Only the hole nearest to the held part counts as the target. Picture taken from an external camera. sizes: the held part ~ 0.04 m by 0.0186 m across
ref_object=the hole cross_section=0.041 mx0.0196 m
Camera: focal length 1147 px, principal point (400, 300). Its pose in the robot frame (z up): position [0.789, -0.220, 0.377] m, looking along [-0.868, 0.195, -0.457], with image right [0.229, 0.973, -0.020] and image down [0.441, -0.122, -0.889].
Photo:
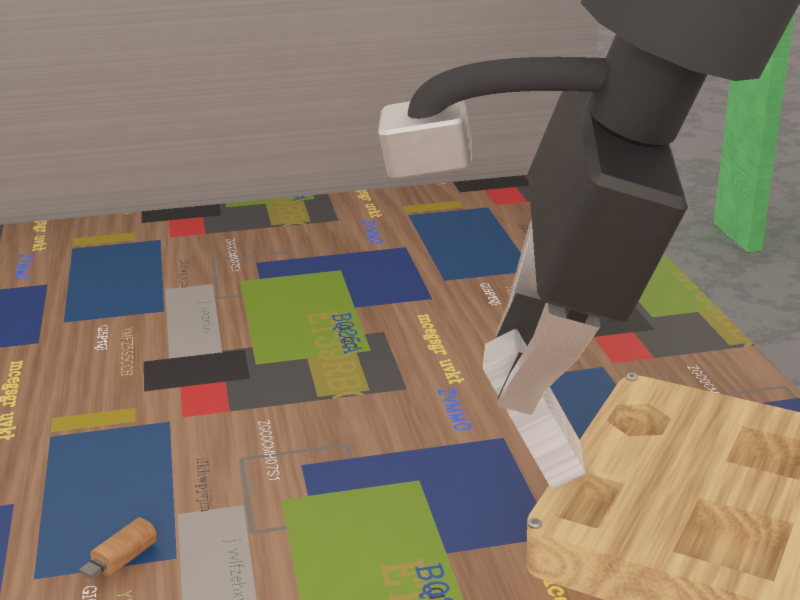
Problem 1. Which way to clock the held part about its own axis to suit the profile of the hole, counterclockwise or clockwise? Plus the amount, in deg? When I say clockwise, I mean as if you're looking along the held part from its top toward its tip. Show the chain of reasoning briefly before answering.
Across its tip, its midline runs from (552, 473) to (582, 459)
Matched to the hole, that would run from (553, 470) to (581, 462)
So it's rolled about 26° counterclockwise
Answer: Clockwise, 26 degrees
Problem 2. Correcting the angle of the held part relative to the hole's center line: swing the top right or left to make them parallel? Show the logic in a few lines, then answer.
Tip at (567, 466)
50 mm back along its center line: (519, 381)
If it were straight, that would be at (572, 380)
The difference has a component of 53.4 px left
At about 2.09 px/mm, that's 53.4 / 2.09 = 25.6 mm
Its top leans asin(25.6 / 50) = 31° that way, so its tip points right
Answer: Right
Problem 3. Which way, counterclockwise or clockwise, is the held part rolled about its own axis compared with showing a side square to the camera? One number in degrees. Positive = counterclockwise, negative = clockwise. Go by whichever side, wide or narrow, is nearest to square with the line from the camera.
-9
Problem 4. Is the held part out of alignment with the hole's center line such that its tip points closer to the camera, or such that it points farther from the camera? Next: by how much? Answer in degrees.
Closer, 10 degrees
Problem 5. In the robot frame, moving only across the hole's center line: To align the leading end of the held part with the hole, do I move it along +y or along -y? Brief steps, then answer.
Move right ≈ 12.9 mm, along [0.39, 0.92, 0.00]
Move farther from the camera ≈ -3.6 mm, along [-0.92, 0.39, 0.00]
y: 12.9 × 0.92 + -3.6 × 0.39 = 10.5 mm
Answer: +y
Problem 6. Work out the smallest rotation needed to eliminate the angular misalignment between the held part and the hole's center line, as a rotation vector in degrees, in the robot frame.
[-25, 21, 0]
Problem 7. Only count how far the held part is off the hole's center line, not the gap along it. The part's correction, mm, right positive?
12.9 mm
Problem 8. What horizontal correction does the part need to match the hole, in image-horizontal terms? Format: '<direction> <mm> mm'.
right 12.9 mm
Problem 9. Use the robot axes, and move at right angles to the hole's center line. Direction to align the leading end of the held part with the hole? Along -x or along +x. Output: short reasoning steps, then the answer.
Move right ≈ 12.9 mm, along [0.39, 0.92, 0.00]
Move farther from the camera ≈ -3.6 mm, along [-0.92, 0.39, 0.00]
x: 12.9 × 0.39 + -3.6 × -0.92 = 8.3 mm
Answer: +x
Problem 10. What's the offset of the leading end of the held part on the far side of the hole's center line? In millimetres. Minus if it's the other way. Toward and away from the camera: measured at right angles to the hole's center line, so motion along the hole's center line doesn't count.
3.6
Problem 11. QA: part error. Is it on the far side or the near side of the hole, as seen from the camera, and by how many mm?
Far side, 3.6 mm
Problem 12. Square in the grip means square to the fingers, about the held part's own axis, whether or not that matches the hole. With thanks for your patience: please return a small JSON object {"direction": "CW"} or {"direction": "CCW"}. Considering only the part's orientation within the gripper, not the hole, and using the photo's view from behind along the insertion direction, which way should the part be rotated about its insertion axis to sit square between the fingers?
{"direction": "CW"}
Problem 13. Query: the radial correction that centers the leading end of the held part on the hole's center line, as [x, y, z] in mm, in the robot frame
[8.4, 10.4, 0.0]
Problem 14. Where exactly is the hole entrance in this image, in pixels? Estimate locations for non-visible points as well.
(591, 497)
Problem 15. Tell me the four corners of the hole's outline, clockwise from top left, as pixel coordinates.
(586, 470), (623, 480), (596, 525), (558, 514)
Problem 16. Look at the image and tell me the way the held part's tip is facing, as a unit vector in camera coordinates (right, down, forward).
[0.49, 0.85, 0.17]
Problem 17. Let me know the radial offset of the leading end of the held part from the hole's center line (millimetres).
13.4 mm
